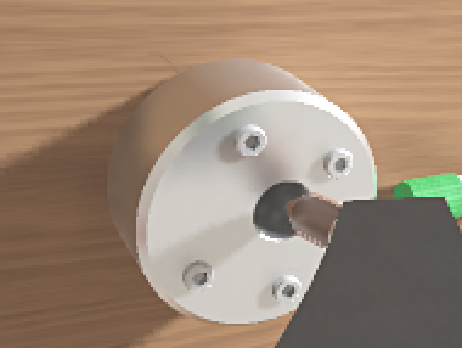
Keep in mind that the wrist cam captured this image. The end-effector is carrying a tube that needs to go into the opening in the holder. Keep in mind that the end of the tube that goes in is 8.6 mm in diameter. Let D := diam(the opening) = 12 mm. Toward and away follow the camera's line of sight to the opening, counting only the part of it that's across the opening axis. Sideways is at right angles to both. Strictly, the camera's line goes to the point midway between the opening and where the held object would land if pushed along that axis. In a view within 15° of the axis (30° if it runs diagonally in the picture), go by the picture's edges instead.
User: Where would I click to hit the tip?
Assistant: (291, 206)

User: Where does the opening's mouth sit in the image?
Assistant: (283, 211)

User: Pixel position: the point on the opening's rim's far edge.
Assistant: (301, 229)

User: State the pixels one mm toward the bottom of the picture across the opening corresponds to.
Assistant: 5.3

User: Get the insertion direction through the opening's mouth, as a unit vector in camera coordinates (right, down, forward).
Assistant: [-0.49, -0.40, 0.77]

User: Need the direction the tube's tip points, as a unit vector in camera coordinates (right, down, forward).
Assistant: [-0.55, -0.22, 0.81]

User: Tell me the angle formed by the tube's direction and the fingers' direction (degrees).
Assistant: 35.1

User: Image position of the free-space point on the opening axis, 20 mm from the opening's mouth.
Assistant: (332, 260)

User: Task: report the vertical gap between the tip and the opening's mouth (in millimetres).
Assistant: 0.4

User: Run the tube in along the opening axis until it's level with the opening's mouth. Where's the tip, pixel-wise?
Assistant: (290, 205)

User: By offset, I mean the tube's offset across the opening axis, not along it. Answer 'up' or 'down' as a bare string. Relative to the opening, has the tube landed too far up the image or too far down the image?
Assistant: up

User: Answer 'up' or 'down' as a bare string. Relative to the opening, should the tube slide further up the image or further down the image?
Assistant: down

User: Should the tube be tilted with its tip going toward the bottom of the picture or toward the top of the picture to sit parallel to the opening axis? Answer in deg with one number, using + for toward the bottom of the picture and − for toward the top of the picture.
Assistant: -9.5

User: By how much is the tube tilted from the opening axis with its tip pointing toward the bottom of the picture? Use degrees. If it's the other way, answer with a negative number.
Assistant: 9.5

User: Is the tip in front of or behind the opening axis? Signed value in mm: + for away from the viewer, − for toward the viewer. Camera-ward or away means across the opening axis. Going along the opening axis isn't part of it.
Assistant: 0.1
